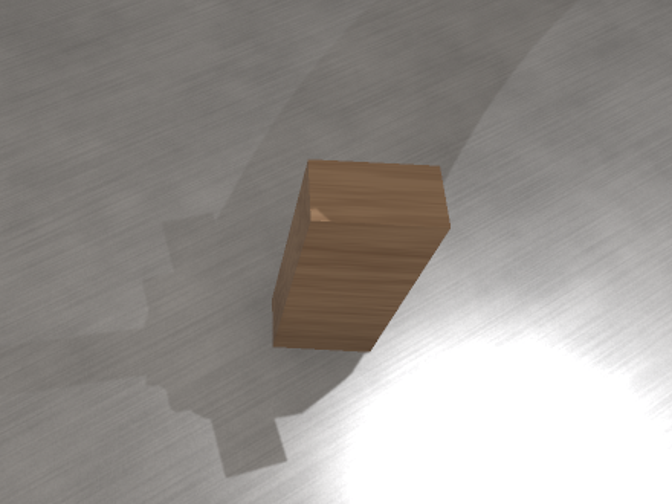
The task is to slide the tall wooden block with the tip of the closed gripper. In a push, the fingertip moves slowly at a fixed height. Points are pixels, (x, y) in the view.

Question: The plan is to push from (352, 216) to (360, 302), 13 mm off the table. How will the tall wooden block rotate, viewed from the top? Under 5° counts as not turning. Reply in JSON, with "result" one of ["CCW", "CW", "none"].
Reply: {"result": "CW"}
